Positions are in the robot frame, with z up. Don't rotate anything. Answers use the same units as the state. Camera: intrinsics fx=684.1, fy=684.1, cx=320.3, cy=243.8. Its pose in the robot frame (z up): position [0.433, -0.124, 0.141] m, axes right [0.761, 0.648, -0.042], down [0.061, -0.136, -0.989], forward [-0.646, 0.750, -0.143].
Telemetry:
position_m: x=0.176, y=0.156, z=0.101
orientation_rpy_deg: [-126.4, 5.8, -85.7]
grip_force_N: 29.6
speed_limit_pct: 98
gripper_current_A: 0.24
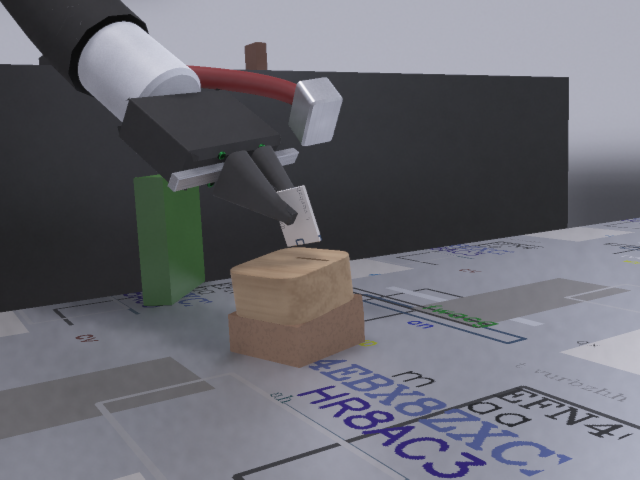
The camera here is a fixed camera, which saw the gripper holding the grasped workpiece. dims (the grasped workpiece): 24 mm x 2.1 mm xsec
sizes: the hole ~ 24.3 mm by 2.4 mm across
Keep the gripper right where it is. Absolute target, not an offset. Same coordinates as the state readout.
x=0.176, y=0.156, z=0.101

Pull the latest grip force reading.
29.6 N
